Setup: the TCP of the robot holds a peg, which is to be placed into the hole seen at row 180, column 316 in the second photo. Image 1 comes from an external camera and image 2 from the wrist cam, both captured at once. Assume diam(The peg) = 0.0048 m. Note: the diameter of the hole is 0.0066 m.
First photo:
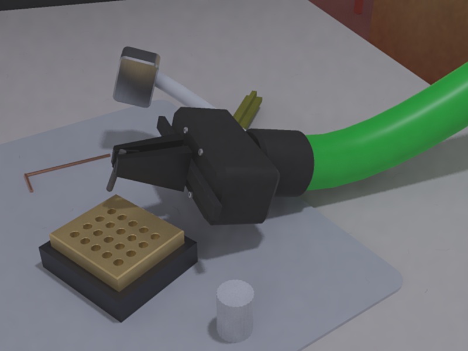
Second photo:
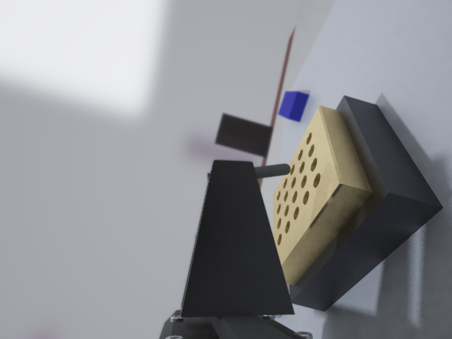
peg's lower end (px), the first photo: (108,191)
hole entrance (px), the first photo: (111,211)
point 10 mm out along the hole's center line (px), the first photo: (110,200)
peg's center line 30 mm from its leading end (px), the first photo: (121,155)
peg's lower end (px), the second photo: (290,168)
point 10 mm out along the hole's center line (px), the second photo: (294,174)
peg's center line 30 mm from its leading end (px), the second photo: (218,177)
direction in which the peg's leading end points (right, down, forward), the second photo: [0.98, -0.12, 0.18]
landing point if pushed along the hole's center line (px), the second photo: (322,177)
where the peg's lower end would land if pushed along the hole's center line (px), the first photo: (110,206)

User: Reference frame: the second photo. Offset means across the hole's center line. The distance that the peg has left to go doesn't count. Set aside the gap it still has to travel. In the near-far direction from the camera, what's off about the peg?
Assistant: It's too near the camera.

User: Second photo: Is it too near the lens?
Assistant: Yes

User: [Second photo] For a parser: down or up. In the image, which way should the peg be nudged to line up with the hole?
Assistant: down

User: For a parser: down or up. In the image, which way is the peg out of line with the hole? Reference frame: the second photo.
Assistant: up

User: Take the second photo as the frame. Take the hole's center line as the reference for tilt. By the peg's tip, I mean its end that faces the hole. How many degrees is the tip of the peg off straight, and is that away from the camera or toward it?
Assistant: 10.0°, away from the camera

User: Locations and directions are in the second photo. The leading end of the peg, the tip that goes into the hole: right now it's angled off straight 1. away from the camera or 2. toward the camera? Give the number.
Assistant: 1

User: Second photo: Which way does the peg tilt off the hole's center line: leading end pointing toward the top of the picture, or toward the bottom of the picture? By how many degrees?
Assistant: up, 21.6°

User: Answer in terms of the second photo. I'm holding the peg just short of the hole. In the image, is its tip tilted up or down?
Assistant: Up

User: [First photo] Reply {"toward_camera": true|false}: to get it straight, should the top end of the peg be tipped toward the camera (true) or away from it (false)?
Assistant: {"toward_camera": true}

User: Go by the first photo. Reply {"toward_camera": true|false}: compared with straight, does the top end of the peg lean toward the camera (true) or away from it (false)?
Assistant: {"toward_camera": false}
